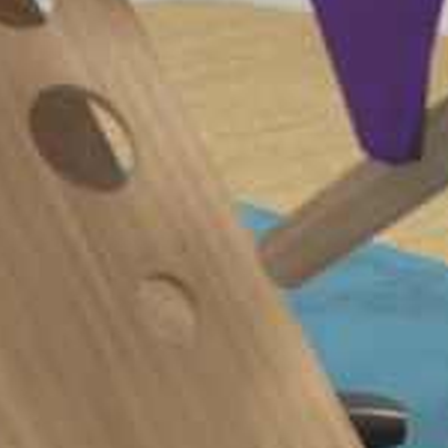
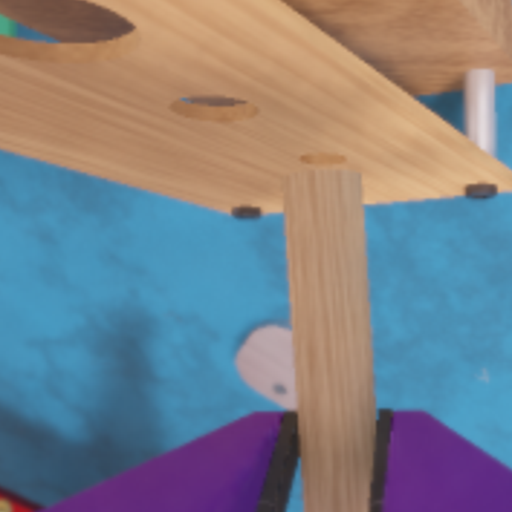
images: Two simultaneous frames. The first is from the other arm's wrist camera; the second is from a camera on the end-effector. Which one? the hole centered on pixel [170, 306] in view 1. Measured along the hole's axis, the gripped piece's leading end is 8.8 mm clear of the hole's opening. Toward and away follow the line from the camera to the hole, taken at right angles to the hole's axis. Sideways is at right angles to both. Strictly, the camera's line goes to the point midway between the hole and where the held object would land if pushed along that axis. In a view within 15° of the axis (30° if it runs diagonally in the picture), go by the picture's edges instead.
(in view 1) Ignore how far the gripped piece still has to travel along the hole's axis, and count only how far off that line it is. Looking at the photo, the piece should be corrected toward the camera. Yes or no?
Yes

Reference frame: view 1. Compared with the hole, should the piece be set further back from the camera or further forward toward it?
Further forward

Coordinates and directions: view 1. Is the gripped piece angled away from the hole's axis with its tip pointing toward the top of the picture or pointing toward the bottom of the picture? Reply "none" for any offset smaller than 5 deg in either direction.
none

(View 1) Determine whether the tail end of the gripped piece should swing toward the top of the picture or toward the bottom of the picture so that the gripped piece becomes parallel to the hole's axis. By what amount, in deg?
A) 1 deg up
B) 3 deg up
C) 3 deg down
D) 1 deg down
B

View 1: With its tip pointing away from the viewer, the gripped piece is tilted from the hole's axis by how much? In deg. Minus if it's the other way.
-1
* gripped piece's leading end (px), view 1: [282, 259]
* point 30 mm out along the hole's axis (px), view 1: [311, 183]
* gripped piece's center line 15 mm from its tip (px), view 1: [360, 204]
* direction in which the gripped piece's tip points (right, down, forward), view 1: [-0.51, 0.35, 0.78]
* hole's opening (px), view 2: [214, 109]
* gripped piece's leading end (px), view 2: [322, 177]
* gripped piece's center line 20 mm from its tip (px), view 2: [333, 362]
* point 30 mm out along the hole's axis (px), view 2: [217, 375]
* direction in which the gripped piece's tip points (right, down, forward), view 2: [-0.06, -1.00, -0.04]
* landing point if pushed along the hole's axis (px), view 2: [321, 96]
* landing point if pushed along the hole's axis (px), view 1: [243, 291]

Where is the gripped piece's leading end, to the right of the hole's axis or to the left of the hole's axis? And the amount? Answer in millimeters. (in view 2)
11.6 mm right

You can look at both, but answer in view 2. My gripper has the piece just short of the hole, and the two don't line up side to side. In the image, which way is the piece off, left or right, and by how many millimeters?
Right, 11.6 mm
